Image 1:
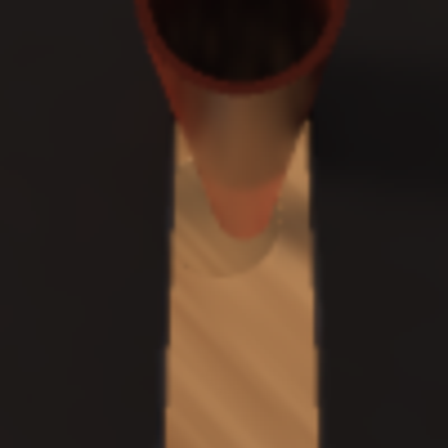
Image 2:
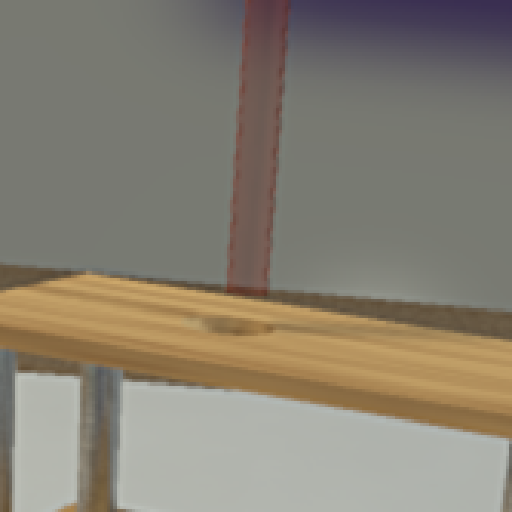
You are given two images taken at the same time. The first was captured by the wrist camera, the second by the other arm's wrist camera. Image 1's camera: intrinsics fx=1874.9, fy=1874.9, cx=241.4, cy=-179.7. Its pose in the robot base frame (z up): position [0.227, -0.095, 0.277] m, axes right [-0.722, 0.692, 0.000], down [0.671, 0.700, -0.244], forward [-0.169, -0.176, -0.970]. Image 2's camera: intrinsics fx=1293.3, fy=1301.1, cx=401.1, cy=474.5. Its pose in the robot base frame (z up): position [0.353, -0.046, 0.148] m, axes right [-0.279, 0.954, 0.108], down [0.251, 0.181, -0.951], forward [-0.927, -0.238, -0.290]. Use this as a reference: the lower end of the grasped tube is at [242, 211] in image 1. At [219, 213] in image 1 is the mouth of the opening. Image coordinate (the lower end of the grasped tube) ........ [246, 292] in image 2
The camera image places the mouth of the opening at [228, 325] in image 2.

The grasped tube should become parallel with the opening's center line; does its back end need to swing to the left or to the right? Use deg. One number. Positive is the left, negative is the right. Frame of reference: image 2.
0.0

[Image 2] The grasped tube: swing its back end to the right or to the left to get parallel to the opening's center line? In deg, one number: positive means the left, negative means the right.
0.0
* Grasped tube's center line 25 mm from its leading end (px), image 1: [242, 195]
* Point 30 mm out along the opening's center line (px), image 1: [213, 194]
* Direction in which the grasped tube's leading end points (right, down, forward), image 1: [0.00, 0.24, 0.97]
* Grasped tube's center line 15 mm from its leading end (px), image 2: [257, 150]
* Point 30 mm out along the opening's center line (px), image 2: [248, 34]
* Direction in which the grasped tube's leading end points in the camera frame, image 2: [-0.11, 0.95, 0.29]
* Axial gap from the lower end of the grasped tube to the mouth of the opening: 3.6 mm
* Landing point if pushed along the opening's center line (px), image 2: [244, 325]
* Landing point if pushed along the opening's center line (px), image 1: [242, 212]
